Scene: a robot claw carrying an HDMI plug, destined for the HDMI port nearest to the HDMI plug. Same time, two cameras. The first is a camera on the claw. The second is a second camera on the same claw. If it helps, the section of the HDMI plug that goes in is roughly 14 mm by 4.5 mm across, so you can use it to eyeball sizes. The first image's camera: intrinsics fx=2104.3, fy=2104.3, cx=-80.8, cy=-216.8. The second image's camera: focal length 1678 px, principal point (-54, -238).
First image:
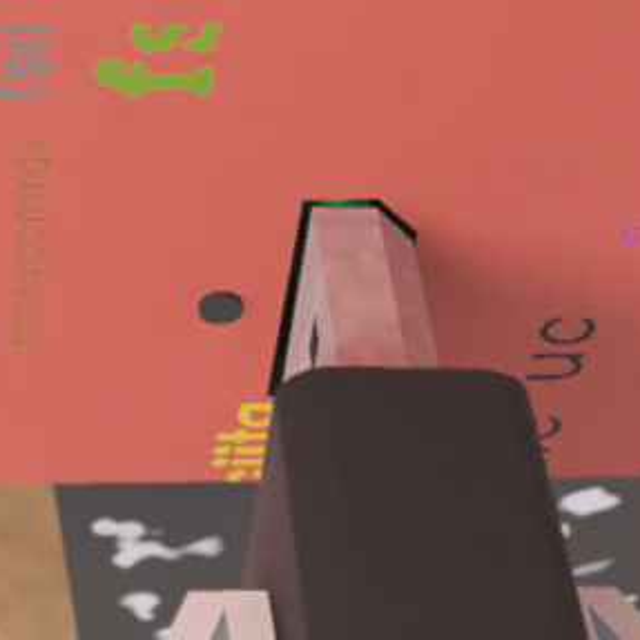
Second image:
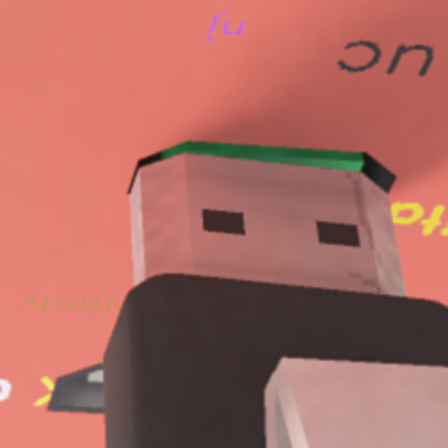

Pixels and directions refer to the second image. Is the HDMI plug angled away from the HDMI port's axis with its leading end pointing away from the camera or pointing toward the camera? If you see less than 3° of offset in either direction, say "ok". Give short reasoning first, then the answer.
Leading end at (262, 182)
10 mm back along its center line: (281, 350)
If it were straight, that would be at (292, 348)
The difference has a component of 1.2 px away from the camera
At about 10.29 px/mm, that's 1.2 / 10.29 = 0.1 mm
Its back end leans asin(0.1 / 10) = 1° that way, so its leading end points toward the camera
Final answer: ok
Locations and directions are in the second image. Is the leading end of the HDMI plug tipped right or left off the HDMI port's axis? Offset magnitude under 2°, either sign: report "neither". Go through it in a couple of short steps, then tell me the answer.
Leading end at (262, 182)
10 mm back along its center line: (281, 350)
If it were straight, that would be at (292, 348)
The difference has a component of 11.1 px left
At about 19.83 px/mm, that's 11.1 / 19.83 = 0.6 mm
Its back end leans asin(0.6 / 10) = 3° that way, so its leading end points right
Final answer: right
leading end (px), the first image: (344, 309)
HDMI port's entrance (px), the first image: (342, 302)
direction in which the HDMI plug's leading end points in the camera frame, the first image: [0.02, -0.62, 0.79]
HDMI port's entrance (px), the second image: (265, 174)
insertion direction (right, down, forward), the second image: [-0.01, -0.65, 0.76]
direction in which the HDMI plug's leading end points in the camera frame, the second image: [0.04, -0.67, 0.74]
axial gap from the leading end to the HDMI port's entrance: 0.5 mm
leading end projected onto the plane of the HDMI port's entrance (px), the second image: (260, 174)
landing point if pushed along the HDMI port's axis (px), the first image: (342, 298)
